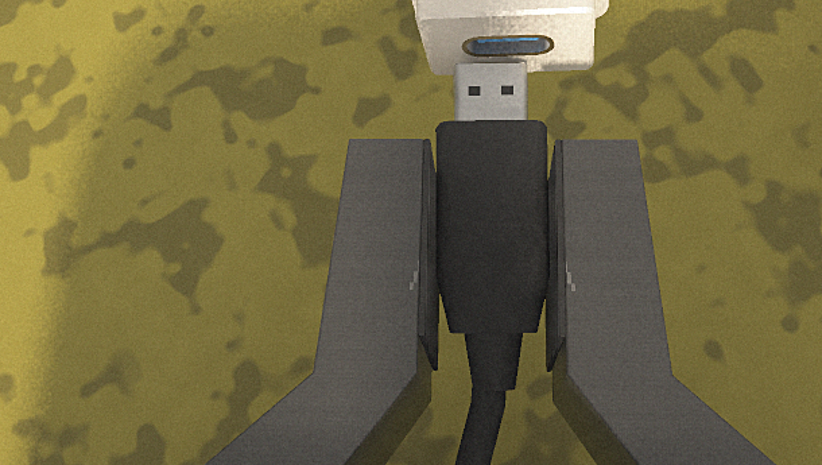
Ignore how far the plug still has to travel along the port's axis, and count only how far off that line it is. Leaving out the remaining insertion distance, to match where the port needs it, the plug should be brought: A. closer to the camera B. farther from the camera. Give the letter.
A
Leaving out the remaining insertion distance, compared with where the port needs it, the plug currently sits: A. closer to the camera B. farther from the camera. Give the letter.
B
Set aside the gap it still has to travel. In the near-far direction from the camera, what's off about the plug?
It's too far from the camera.
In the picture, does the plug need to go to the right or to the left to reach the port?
It needs to go to the right.
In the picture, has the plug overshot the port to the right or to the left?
It has overshot to the left.
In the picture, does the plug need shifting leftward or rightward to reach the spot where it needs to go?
It needs shifting rightward.
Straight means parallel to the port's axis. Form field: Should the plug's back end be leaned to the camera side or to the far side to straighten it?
The back end should be leaned 15° to the camera side.
